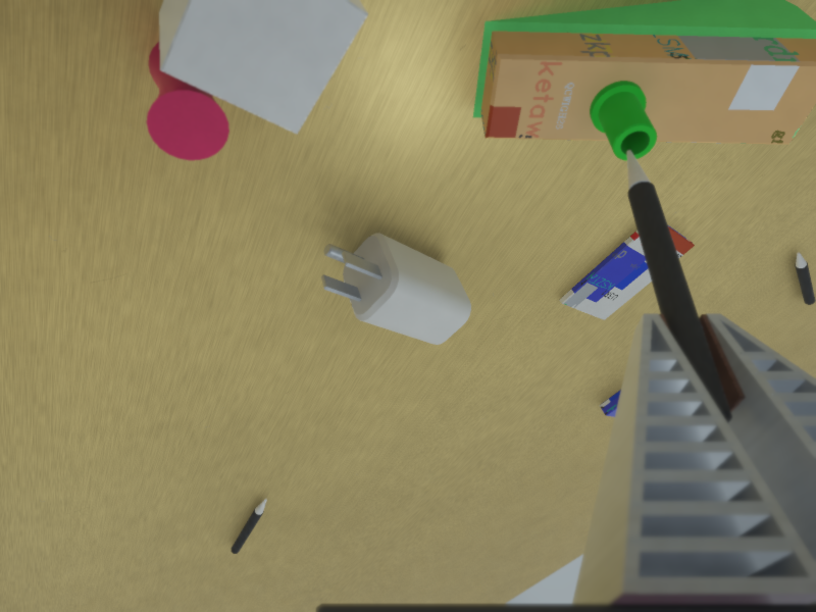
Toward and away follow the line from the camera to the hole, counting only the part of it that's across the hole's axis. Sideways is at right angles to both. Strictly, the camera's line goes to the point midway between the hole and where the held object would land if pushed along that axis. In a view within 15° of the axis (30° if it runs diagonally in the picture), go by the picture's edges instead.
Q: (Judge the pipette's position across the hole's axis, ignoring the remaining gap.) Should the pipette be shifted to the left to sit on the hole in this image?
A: No
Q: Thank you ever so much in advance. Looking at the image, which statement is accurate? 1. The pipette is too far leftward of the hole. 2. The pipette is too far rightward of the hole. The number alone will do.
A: 1
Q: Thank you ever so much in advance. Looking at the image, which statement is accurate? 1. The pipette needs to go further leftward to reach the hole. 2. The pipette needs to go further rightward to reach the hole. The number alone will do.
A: 2
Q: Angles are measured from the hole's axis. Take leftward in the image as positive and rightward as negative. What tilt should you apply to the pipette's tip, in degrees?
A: 4°
